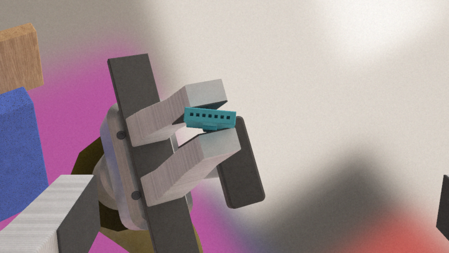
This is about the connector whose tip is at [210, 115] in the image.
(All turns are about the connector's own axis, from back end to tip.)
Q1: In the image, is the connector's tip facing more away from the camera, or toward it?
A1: Toward

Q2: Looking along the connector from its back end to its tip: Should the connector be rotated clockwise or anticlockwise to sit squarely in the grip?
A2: Clockwise

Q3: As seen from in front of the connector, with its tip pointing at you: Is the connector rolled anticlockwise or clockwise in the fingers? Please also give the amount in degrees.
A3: Clockwise, 20 degrees
